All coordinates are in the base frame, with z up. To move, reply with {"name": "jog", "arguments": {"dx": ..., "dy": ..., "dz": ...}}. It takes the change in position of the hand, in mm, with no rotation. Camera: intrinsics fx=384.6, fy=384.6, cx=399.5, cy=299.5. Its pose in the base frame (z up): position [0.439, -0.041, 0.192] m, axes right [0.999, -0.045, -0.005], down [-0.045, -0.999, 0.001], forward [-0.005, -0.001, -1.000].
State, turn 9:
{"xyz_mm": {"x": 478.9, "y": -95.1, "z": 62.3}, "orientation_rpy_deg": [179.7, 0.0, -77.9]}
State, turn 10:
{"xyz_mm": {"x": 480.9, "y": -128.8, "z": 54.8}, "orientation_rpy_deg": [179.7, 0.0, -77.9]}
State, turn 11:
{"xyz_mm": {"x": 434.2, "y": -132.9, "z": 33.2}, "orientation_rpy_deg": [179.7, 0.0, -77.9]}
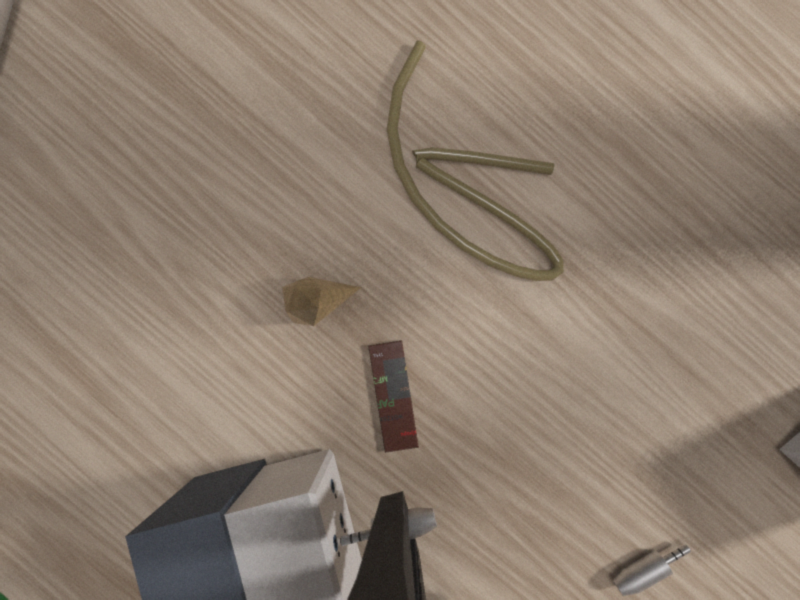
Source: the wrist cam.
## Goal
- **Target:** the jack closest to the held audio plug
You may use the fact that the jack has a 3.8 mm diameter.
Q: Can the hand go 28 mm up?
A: {"name": "jog", "arguments": {"dx": 0.0, "dy": 0.0, "dz": 28.0}}
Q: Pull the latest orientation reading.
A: [179.7, 0.0, -77.9]
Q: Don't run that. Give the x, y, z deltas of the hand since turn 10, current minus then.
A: {"x": -46.7, "y": -4.1, "z": -21.6}
